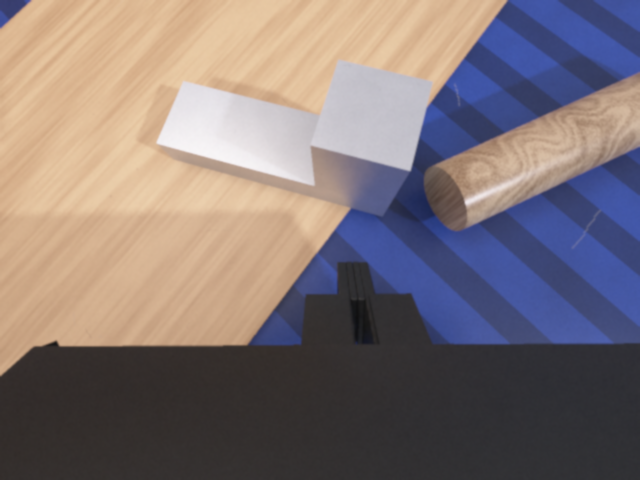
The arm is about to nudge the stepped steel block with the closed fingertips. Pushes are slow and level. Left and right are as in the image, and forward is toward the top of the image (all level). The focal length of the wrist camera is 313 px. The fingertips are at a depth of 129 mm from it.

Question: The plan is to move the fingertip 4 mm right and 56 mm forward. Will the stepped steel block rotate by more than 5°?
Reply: Yes

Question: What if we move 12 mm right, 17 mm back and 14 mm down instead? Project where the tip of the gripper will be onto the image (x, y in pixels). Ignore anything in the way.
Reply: (378, 324)
